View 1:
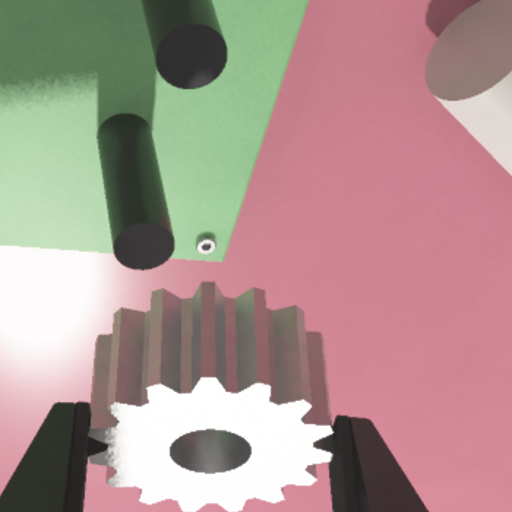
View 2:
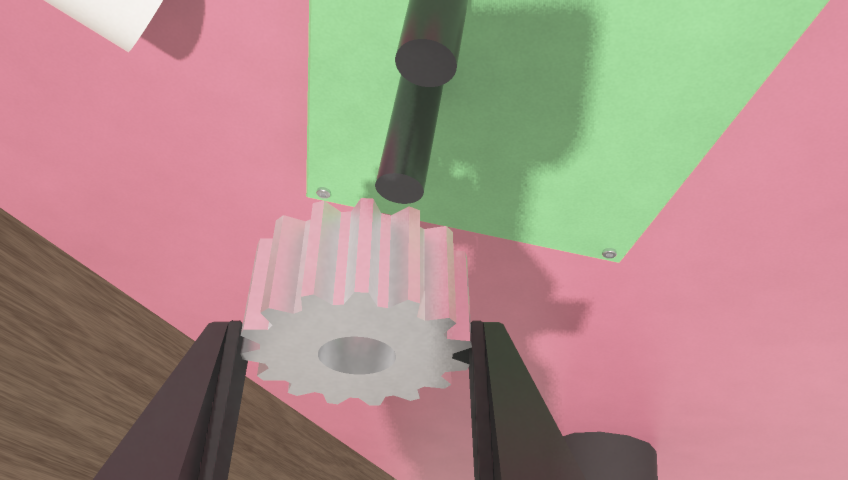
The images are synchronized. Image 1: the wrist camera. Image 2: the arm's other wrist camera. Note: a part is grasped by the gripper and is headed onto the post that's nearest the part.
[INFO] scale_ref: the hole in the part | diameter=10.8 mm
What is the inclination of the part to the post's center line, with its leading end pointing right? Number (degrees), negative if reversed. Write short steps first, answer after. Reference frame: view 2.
Leading end at (362, 267)
10 mm back along its center line: (359, 324)
If it were straight, that would be at (349, 327)
The difference has a component of 9.2 px right
At about 7.01 px/mm, that's 9.2 / 7.01 = 1.3 mm
Its tail end leans asin(1.3 / 10) = 7° that way, so its leading end points left
Final answer: -7
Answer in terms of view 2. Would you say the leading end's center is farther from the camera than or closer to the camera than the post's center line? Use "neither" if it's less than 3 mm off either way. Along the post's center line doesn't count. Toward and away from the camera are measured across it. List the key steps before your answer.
View 2: leading end at (362, 267), post at (425, 63)
View 1: leading end at (209, 359), post at (144, 247)
Let g be the gap along the axis, d the offset away from view 2's camera, and s the offset to the right in view 2
s ≈ -2.9 mm
In view 2 it looks 31.3 mm out along the axis: 0.68 g + 0.73 d + 0.01 s = 31.3
In view 1 it looks 16.7 mm out along the axis: 0.66 g - 0.71 d - 0.25 s = 16.7
Solving: g = 35.1 mm, d = 10.2 mm
Final answer: Farther
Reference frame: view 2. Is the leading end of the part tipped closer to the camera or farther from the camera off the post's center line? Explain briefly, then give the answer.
If it were straight, the part would be seen about 61° from end-on
It's seen about 54° from end-on
Its tail end leans 61 - 54 = 7° closer to the camera, so its leading end points farther from the camera
Final answer: Farther
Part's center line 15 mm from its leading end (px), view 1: (210, 451)
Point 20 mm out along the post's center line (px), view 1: (159, 332)
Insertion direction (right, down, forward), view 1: [-0.16, -0.73, 0.67]
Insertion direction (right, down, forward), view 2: [0.14, -0.83, 0.54]
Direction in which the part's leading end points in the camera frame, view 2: [-0.01, -0.79, 0.62]
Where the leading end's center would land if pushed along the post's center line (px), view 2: (400, 102)
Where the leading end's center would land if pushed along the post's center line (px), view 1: (174, 200)
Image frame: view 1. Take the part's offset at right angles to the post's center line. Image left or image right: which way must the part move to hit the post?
Image left
